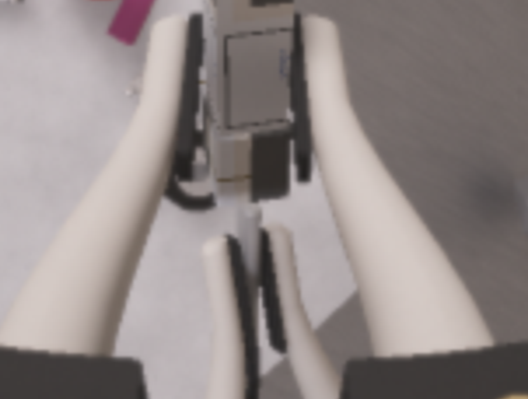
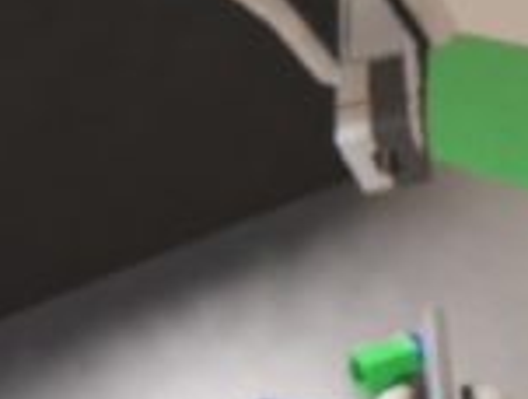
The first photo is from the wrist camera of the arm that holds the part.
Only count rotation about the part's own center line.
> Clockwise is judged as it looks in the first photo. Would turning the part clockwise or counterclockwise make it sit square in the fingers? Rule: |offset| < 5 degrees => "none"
clockwise
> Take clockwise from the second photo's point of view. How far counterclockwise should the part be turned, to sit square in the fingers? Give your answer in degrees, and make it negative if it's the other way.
11
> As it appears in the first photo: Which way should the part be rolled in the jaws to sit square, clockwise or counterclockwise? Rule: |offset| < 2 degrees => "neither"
clockwise
